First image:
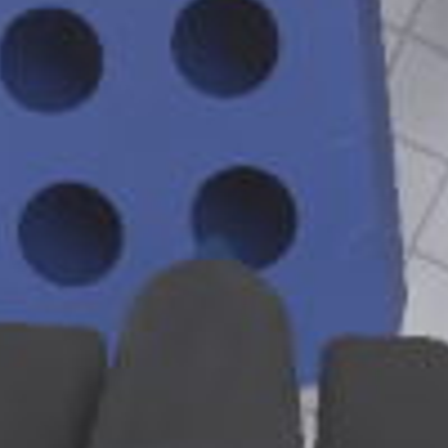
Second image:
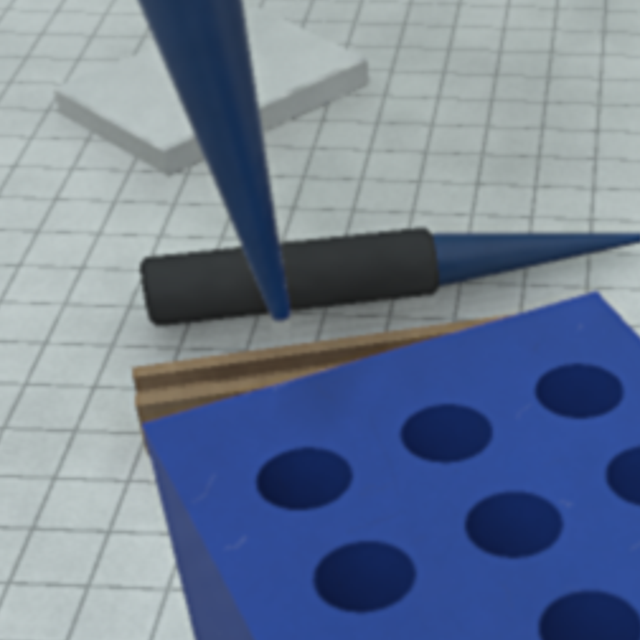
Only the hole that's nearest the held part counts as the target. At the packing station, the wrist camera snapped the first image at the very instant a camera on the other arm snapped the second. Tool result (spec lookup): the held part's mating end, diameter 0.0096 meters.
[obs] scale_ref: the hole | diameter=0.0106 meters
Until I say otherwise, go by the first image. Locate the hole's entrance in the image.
(243, 219)
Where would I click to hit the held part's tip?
(216, 245)
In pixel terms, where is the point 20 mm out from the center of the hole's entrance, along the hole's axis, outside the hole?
(219, 252)
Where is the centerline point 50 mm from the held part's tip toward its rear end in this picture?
(204, 377)
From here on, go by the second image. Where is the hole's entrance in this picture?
(304, 478)
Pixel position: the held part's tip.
(281, 315)
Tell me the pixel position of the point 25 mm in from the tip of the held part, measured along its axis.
(215, 84)
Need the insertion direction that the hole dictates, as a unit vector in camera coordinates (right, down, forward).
[-0.02, 0.70, 0.71]
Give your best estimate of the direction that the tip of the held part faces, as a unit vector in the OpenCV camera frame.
[0.08, 0.68, 0.73]
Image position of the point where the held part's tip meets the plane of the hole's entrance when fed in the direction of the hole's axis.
(306, 483)
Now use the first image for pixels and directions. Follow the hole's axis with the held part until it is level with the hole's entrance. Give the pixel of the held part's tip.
(243, 209)
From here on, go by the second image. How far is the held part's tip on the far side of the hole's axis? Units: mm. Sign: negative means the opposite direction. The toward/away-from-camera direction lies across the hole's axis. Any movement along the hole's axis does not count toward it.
-1.0
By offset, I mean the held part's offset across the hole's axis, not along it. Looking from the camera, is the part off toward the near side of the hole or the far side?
Near side
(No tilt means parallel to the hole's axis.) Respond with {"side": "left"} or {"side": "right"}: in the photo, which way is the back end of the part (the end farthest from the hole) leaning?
{"side": "left"}
